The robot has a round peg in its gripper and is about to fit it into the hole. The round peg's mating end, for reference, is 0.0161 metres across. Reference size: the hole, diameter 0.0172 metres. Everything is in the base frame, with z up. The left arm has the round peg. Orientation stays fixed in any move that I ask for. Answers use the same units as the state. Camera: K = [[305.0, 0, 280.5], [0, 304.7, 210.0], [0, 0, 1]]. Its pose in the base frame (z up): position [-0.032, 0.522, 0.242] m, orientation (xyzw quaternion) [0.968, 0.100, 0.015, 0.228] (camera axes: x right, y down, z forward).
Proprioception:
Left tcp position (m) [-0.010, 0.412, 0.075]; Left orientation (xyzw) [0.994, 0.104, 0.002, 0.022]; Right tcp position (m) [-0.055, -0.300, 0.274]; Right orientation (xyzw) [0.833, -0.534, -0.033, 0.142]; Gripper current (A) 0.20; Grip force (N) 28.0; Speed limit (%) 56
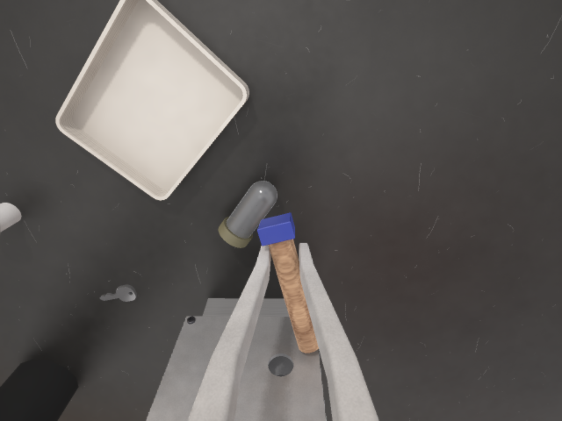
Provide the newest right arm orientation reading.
[0.833, -0.534, -0.033, 0.142]

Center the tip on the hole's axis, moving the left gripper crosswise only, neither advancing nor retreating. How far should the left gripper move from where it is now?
[-0.019, -0.004, 0.011]
